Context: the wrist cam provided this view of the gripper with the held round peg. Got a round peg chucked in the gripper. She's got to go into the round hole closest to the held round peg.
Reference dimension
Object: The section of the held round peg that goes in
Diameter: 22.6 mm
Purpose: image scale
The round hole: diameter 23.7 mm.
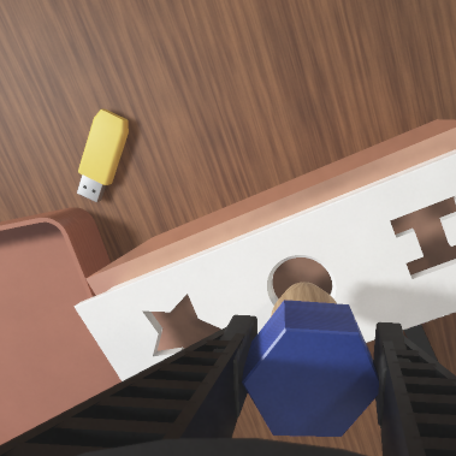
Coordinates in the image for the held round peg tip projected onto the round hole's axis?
(297, 302)
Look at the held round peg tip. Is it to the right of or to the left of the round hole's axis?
Right
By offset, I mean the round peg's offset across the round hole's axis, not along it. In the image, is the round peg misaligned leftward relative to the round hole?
No
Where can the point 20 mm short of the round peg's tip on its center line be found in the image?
(307, 329)
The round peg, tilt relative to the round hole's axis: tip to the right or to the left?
Left
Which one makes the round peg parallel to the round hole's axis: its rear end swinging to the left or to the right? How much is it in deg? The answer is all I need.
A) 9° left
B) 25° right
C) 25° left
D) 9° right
A
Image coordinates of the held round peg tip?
(303, 301)
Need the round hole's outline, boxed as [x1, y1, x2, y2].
[270, 258, 332, 315]
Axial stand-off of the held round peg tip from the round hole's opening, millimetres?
14 mm
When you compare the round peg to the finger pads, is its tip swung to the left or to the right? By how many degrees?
9° left
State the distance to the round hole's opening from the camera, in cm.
16.4 cm
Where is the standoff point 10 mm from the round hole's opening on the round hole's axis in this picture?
(298, 298)
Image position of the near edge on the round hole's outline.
(308, 259)
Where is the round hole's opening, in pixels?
(301, 287)
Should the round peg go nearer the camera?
No
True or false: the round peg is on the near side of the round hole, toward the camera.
True
